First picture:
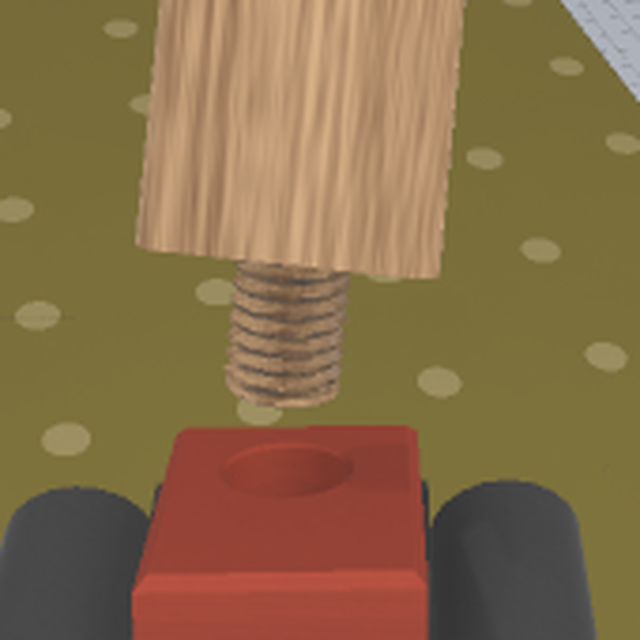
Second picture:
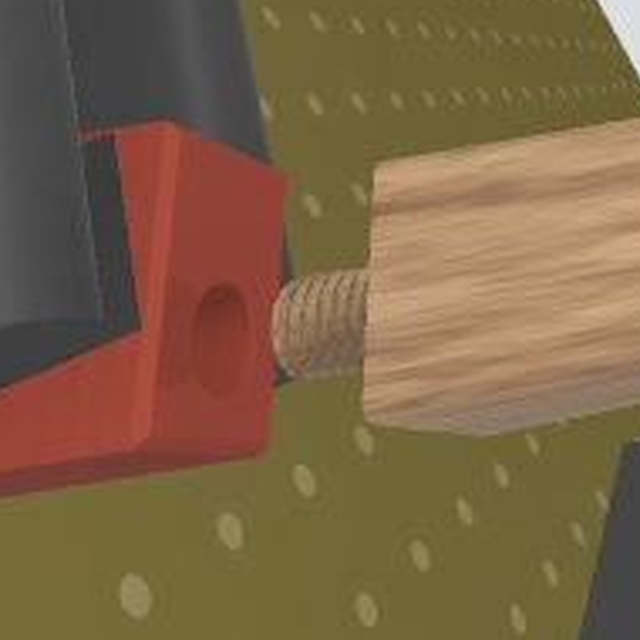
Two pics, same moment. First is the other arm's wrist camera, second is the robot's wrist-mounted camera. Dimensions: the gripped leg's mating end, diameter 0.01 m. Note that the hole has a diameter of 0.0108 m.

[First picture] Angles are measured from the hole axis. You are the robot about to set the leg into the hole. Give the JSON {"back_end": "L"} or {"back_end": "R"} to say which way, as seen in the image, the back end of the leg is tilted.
{"back_end": "R"}

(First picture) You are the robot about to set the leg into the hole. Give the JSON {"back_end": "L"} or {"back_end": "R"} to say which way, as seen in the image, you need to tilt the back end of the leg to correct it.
{"back_end": "L"}
